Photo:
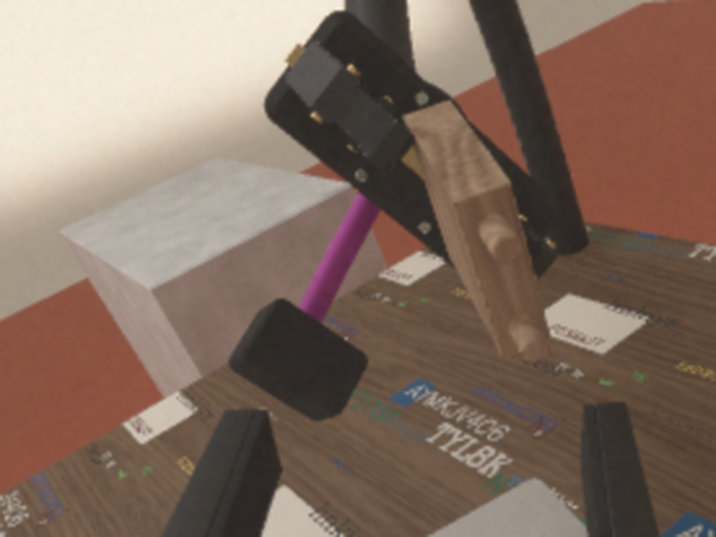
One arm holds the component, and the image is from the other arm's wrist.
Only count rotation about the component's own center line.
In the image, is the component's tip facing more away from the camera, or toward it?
Toward
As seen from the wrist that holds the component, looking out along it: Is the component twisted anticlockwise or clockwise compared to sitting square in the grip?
Anticlockwise
